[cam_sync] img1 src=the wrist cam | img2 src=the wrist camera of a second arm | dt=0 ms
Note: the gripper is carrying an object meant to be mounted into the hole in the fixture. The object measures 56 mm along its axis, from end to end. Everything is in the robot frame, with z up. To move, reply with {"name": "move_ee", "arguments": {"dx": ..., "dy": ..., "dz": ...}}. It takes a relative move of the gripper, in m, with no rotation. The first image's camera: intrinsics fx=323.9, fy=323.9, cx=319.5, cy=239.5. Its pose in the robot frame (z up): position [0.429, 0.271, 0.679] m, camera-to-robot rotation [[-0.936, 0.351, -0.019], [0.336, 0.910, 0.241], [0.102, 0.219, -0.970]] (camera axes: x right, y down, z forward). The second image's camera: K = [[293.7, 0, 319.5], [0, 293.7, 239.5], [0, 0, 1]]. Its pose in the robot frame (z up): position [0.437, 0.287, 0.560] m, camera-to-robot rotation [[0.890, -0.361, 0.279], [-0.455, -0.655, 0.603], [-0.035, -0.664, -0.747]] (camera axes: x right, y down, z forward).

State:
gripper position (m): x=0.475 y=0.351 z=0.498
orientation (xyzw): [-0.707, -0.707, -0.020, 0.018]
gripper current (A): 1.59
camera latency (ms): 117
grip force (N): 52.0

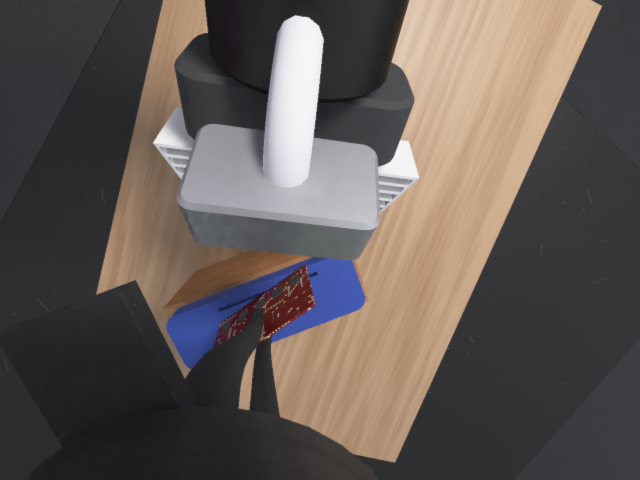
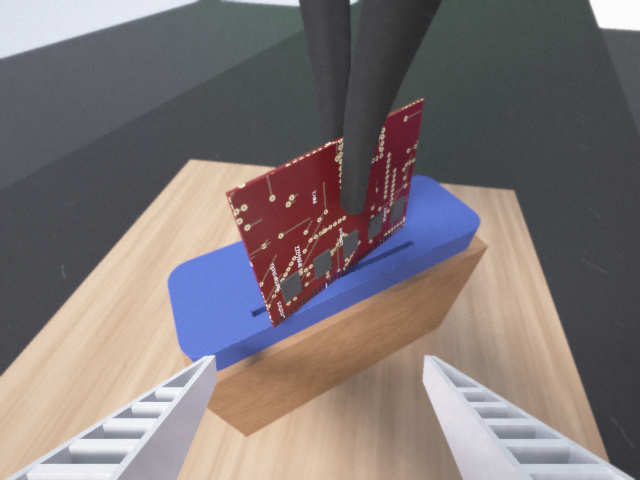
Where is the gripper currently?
x=0.475 y=0.351 z=0.498
